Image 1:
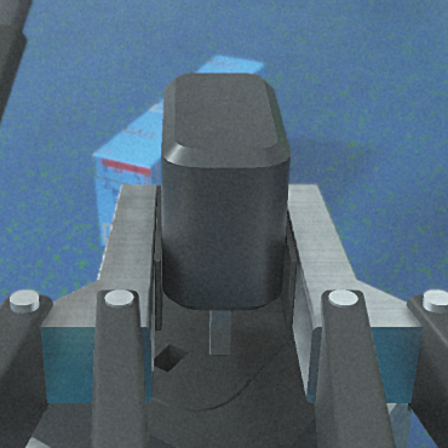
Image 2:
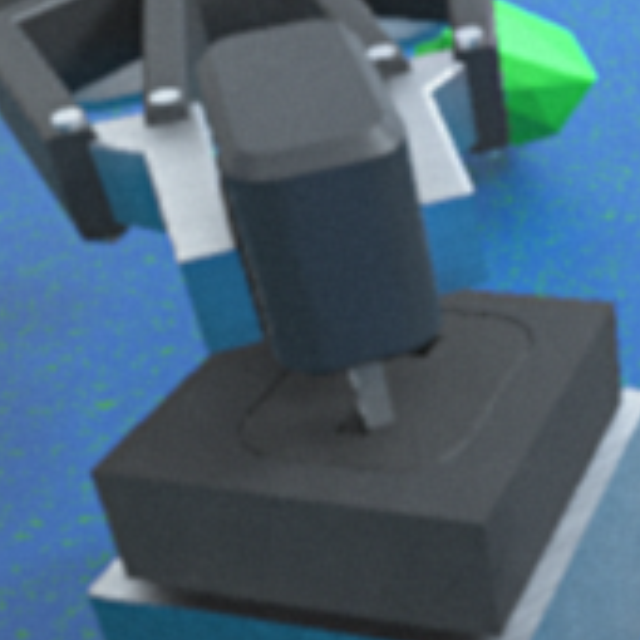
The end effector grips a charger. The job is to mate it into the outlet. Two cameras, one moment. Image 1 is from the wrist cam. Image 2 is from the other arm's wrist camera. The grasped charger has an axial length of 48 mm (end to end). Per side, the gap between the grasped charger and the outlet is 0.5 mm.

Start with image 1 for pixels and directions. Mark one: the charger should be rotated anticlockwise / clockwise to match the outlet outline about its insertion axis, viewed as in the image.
clockwise
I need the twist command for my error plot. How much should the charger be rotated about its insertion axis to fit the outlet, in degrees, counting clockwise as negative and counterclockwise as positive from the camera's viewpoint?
-36°
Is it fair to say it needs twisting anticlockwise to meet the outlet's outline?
No
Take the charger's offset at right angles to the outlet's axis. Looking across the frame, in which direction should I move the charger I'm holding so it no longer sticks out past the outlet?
To the left.
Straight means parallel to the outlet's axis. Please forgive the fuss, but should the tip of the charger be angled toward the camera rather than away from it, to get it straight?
No
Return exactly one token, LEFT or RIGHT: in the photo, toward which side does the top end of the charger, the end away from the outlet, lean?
RIGHT
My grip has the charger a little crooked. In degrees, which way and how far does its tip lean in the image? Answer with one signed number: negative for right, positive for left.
2°
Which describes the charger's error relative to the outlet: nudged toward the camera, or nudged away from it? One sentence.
It's nudged away from the camera.
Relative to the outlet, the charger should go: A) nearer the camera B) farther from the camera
A
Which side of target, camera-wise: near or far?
Far.
